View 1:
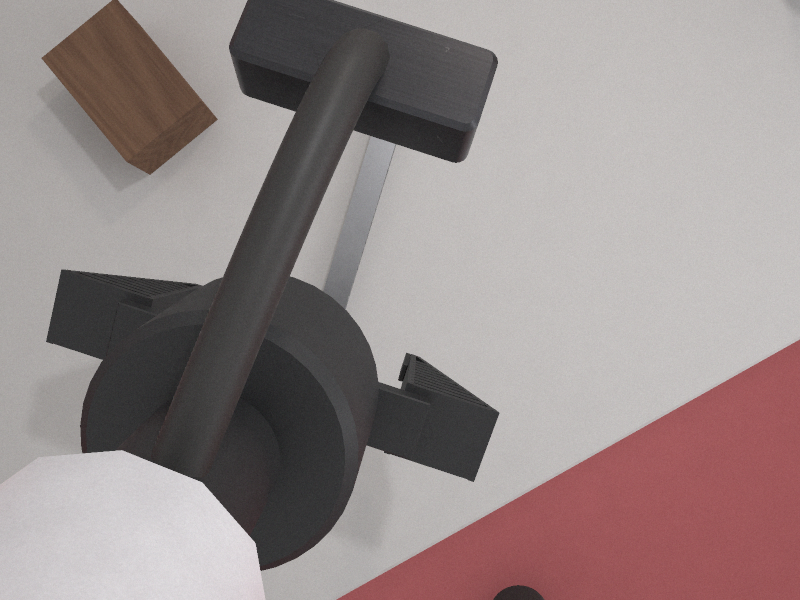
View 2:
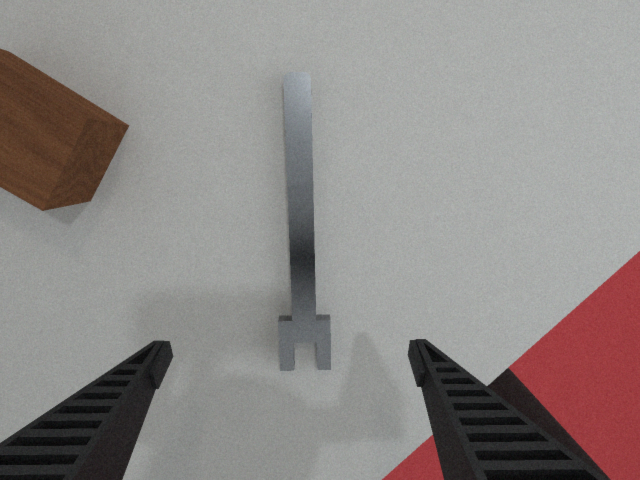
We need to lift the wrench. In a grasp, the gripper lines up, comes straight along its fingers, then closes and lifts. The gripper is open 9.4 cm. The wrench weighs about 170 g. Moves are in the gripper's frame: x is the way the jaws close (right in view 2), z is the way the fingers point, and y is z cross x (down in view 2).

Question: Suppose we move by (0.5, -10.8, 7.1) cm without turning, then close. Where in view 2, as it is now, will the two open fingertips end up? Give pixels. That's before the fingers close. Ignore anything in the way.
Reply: (193, 42) and (410, 43)

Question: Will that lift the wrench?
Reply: No.

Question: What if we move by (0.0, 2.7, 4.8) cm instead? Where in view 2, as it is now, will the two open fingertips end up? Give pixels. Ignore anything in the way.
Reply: (210, 322) and (383, 321)

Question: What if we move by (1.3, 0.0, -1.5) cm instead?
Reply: (194, 376) and (452, 375)

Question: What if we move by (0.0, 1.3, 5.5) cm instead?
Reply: (210, 293) and (383, 292)
